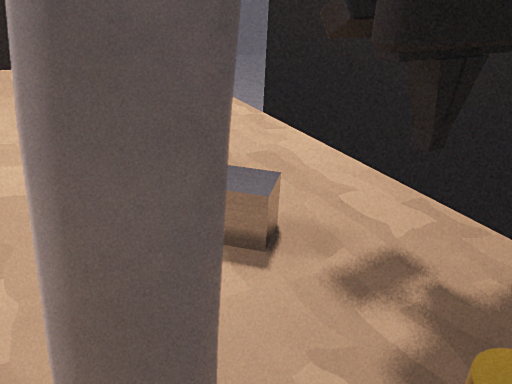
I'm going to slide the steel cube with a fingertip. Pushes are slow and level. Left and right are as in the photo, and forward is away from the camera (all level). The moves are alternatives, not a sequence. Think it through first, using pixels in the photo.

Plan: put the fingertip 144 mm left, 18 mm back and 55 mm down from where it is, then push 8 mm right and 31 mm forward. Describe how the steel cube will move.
Center of mass: (244, 206)
Path: (229, 215) to (240, 197)
The line of the push goes through the center of mass.
That leaves almost no lever to turn it.
Answer: It slides along with almost no turn.

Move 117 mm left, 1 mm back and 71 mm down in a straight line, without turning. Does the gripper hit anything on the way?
Path of the gripper's tip: (427, 146) to (263, 225)
Height above the table: 95 mm to 23 mm
After 117 mm, a finger hits the steel cube at (269, 194).
Answer: Yes.
